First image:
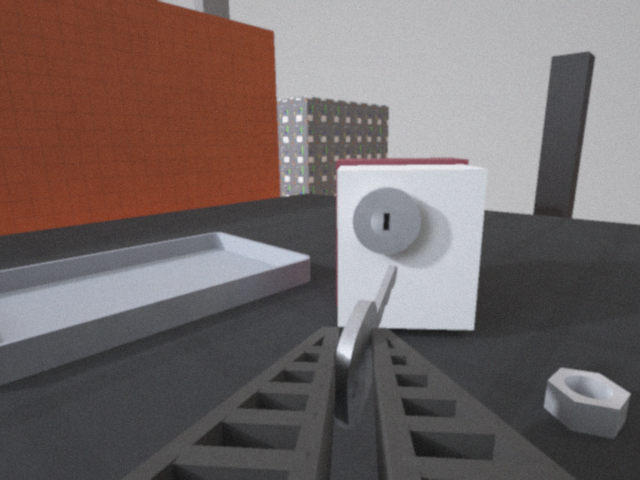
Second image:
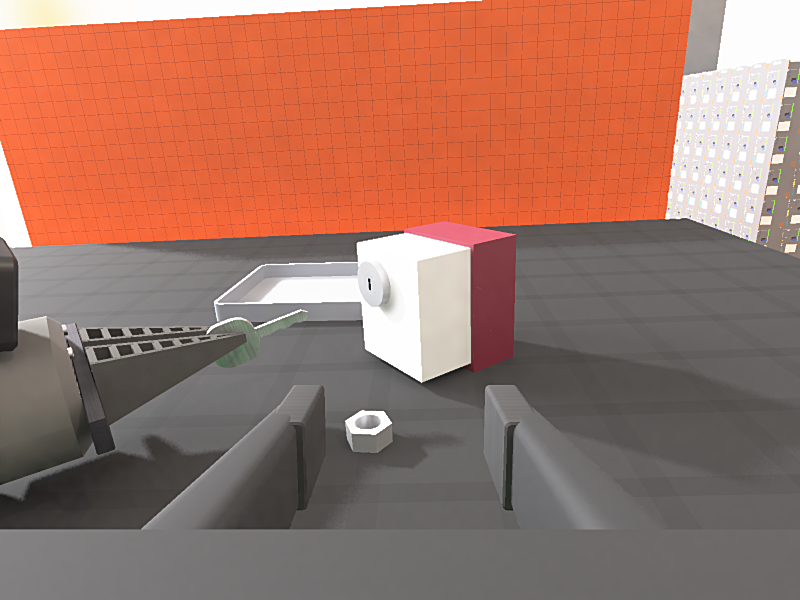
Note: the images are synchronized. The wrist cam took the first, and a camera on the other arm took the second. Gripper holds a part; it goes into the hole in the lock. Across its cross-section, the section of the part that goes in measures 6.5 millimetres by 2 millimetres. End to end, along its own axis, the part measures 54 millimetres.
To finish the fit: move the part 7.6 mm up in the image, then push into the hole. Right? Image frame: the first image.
No. Swing the part's rear end 16° right and 14° up in the image, pivoting on its tip. Then make that move, and push it straight in.
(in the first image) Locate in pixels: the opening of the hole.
(386, 221)
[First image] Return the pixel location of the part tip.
(394, 269)
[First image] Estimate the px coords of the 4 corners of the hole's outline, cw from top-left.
(383, 213), (389, 213), (389, 230), (383, 230)
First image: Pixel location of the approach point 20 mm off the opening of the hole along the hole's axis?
(390, 232)
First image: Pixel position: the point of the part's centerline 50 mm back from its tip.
(346, 391)
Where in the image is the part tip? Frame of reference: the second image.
(308, 313)
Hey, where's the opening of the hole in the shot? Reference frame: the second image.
(369, 284)
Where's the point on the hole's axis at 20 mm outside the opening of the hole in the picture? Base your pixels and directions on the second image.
(338, 292)
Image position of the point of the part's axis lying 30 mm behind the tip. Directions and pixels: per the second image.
(254, 334)
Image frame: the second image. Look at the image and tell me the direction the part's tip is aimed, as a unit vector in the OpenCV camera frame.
[0.90, -0.37, 0.21]
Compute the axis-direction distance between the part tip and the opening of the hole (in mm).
39.3 mm
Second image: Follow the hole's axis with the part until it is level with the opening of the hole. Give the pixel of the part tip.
(370, 296)
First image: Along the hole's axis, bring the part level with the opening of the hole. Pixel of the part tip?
(385, 240)
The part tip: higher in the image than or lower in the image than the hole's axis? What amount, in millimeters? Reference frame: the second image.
Lower, 7.0 mm
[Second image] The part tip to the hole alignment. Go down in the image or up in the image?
Up
